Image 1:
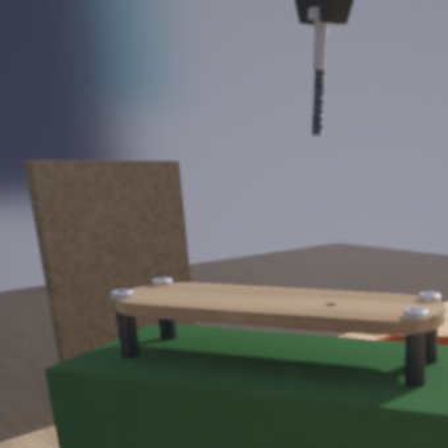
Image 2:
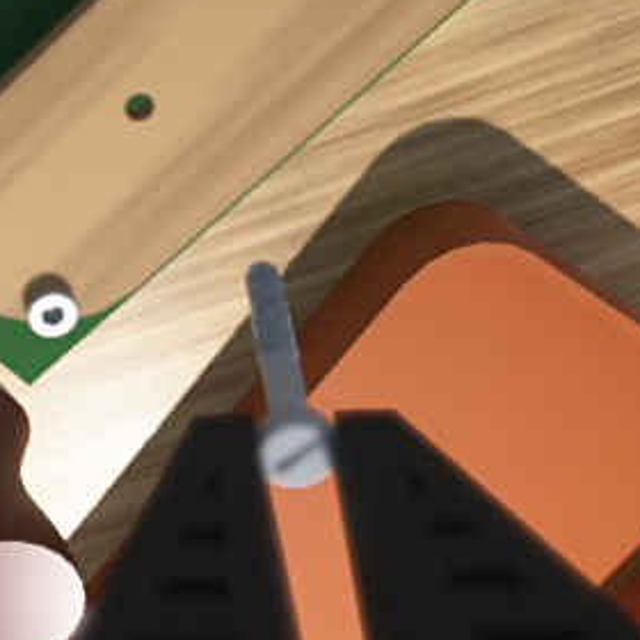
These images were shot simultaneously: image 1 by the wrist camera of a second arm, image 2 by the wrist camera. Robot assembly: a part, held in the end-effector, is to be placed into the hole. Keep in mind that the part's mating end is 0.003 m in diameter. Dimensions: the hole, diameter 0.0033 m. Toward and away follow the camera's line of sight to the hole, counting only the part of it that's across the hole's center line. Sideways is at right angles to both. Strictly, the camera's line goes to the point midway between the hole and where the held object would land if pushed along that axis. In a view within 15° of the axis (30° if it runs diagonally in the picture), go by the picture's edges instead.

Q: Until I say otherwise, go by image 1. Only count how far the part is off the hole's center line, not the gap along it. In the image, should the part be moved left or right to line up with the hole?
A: Right

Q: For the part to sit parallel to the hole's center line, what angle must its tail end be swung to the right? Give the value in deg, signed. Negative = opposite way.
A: -4

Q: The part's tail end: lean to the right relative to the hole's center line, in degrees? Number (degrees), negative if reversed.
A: 4

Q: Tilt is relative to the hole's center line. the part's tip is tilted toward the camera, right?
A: no

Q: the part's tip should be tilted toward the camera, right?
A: yes

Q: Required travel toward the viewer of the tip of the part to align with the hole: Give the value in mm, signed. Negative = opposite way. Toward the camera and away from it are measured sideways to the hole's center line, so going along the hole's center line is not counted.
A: 2.1

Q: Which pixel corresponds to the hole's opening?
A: (330, 304)

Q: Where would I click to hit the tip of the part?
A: (316, 135)

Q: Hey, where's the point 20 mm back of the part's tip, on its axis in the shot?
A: (320, 42)

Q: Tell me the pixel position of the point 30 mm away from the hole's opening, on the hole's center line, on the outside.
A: (327, 184)

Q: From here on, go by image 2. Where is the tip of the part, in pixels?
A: (262, 275)

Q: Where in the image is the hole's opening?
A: (139, 107)

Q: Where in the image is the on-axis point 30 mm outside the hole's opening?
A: (200, 229)

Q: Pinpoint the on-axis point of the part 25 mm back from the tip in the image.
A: (295, 444)

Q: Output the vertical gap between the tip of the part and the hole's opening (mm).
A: 41.2 mm

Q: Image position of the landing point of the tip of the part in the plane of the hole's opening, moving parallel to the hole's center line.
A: (165, 97)

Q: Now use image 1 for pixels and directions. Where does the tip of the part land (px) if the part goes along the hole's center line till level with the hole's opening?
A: (322, 302)

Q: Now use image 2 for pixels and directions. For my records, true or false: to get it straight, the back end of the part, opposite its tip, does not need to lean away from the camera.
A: False

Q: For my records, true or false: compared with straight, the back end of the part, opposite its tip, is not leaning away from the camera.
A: True
